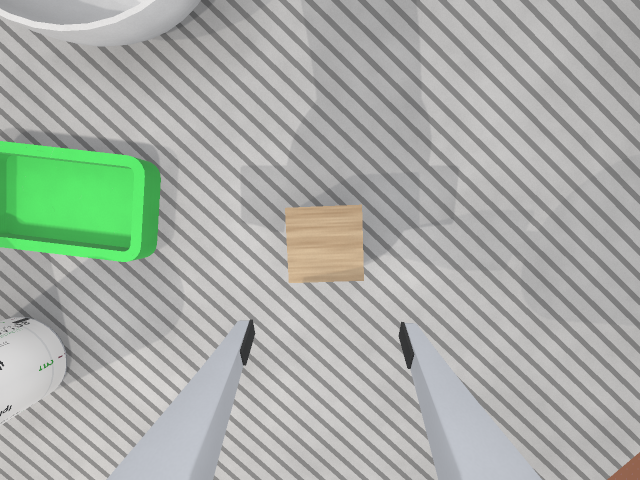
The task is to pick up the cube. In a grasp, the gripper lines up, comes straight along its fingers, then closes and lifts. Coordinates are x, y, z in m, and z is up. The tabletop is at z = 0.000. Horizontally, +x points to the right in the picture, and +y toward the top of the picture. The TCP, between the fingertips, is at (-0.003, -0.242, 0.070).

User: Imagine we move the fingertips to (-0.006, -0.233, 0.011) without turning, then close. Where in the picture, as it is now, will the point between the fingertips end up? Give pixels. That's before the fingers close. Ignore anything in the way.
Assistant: (322, 280)

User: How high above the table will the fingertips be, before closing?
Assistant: 0.011 m

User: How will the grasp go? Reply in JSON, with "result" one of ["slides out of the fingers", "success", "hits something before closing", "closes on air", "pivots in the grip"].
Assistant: {"result": "closes on air"}

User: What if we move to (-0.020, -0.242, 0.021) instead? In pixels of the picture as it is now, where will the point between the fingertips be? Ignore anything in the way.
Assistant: (301, 297)

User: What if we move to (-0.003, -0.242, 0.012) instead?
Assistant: (325, 293)
